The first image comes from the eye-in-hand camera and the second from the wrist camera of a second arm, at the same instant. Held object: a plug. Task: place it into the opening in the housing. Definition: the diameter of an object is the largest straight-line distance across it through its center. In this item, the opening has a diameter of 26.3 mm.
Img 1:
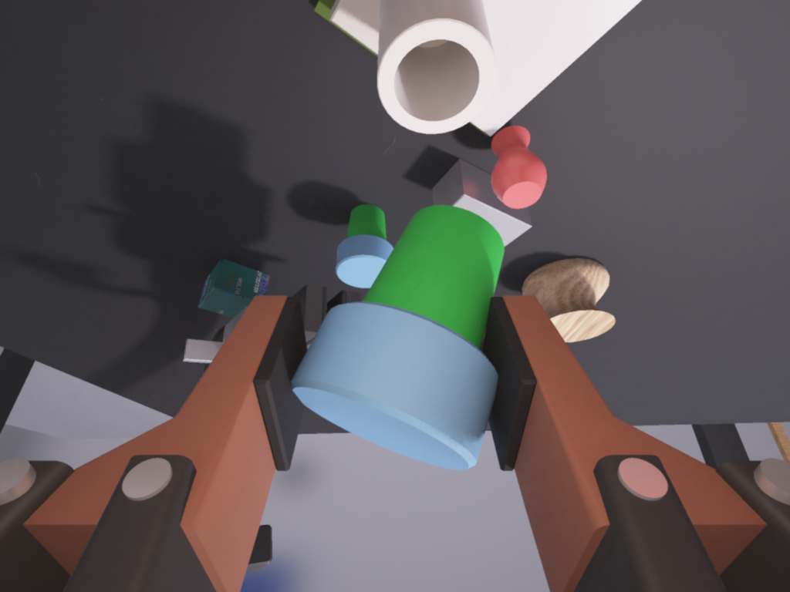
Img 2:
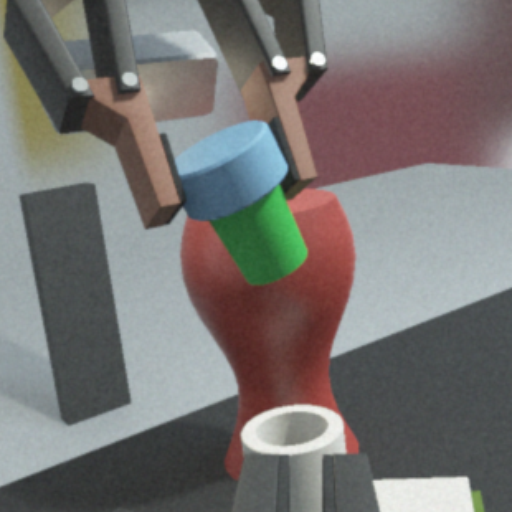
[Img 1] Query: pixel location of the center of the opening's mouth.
[436, 84]
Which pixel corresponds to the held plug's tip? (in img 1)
[454, 241]
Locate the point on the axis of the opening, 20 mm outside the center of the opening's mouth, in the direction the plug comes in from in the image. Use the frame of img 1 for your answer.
[440, 126]
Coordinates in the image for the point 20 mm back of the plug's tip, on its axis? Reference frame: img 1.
[426, 312]
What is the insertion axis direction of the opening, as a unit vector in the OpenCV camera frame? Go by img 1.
[0.00, -0.86, 0.50]
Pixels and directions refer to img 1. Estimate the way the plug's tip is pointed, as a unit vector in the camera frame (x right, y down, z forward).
[0.37, -0.81, 0.45]
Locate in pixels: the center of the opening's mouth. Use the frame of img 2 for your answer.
[291, 428]
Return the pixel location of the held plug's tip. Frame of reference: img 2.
[276, 264]
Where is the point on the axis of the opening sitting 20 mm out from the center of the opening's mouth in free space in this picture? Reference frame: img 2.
[285, 375]
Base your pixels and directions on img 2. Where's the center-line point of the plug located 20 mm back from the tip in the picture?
[250, 215]
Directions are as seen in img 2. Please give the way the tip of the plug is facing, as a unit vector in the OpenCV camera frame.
[0.41, 0.83, 0.39]
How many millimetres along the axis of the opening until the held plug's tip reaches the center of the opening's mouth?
61 mm
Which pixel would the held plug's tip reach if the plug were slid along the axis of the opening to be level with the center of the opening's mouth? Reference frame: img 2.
[295, 427]
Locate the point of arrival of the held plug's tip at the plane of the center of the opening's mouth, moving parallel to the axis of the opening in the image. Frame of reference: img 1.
[440, 86]
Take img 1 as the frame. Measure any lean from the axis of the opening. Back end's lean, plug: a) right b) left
b
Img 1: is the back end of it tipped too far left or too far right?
left
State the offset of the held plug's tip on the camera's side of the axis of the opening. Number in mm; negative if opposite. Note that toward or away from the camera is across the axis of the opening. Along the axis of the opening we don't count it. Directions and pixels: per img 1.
-1
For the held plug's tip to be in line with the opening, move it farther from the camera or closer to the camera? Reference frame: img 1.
closer
